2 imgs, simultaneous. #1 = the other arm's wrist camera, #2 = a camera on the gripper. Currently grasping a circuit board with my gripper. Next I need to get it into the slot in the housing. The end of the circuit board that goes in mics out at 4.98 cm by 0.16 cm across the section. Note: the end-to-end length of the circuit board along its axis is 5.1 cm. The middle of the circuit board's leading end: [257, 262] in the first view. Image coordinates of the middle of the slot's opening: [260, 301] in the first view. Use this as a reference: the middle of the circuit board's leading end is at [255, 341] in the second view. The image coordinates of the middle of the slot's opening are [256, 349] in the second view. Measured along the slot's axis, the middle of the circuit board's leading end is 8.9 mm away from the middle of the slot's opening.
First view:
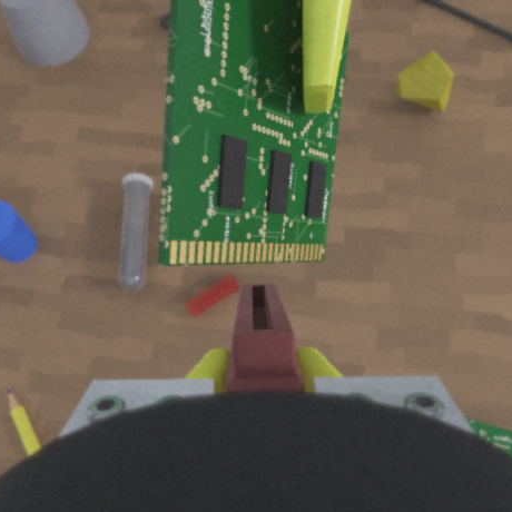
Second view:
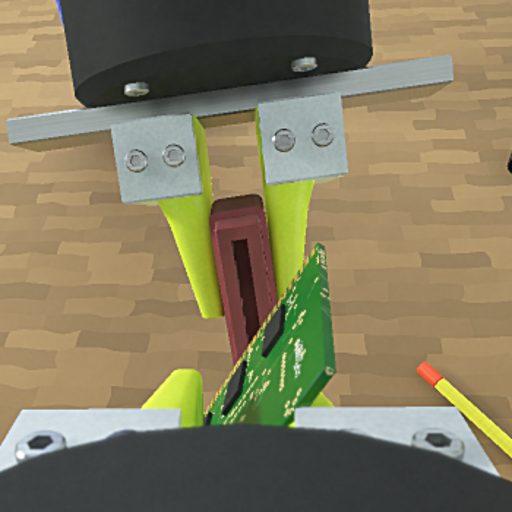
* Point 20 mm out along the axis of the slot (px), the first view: [258, 206]
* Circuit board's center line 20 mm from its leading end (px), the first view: [266, 158]
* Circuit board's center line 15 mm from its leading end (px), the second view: [249, 376]
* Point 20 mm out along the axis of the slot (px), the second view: [259, 393]
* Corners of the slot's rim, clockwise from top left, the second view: [231, 240], [246, 238], [277, 443], [264, 445]
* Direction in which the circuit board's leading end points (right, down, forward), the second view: [0.12, -0.39, 0.91]
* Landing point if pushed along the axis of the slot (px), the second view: [254, 324]
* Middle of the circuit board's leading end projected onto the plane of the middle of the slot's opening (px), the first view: [258, 306]
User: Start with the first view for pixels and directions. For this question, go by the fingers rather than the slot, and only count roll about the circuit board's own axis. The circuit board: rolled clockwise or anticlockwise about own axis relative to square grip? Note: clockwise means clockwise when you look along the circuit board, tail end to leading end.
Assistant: Clockwise
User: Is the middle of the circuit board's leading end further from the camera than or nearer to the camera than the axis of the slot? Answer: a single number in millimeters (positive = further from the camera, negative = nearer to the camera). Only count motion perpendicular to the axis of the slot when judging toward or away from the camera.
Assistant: -6.0
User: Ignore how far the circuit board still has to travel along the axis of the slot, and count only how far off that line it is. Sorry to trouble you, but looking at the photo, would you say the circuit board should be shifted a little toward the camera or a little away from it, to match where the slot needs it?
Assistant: away
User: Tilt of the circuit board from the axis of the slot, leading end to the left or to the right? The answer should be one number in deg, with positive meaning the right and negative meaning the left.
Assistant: -6
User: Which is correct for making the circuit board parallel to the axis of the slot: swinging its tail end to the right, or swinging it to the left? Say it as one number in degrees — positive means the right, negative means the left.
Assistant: -6
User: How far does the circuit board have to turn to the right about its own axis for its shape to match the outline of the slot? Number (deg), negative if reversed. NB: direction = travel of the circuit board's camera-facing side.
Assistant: +39
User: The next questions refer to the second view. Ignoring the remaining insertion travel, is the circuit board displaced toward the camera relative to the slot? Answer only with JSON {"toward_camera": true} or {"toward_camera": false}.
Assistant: {"toward_camera": true}
